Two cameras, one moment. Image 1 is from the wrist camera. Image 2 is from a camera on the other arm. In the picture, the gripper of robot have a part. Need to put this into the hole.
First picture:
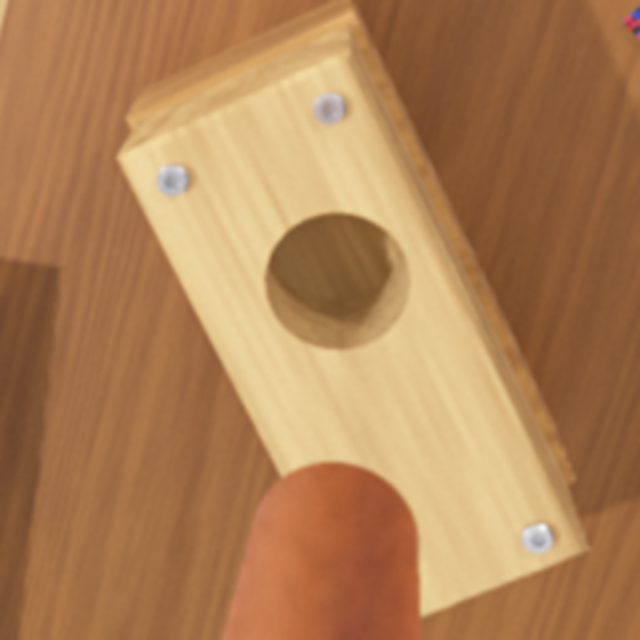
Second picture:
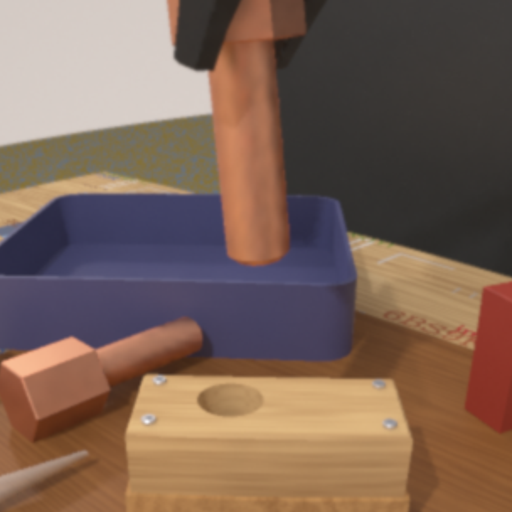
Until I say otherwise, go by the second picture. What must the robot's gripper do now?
Swing the part's tail end 6 degrees right, pivoting on its tip. Shift the part 7.3 mm left and 4.2 mm away from the camera. Then guide it straight in.
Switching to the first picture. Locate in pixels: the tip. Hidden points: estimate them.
[336, 531]
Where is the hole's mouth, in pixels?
[337, 282]
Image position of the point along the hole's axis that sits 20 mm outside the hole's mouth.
[339, 346]
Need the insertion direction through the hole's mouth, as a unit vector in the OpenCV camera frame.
[0.04, -0.18, 0.98]
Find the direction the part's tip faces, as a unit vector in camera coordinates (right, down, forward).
[0.11, -0.10, 0.99]
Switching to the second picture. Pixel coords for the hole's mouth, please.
[230, 399]
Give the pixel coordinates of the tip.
[259, 256]
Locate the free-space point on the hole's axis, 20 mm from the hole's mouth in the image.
[230, 334]
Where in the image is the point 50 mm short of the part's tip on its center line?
[240, 55]
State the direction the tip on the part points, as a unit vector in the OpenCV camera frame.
[0.09, 0.90, 0.43]
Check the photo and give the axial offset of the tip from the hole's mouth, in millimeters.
43.3 mm
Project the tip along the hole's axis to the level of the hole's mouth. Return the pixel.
[256, 407]
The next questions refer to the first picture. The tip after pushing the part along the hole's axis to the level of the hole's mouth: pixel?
[333, 343]
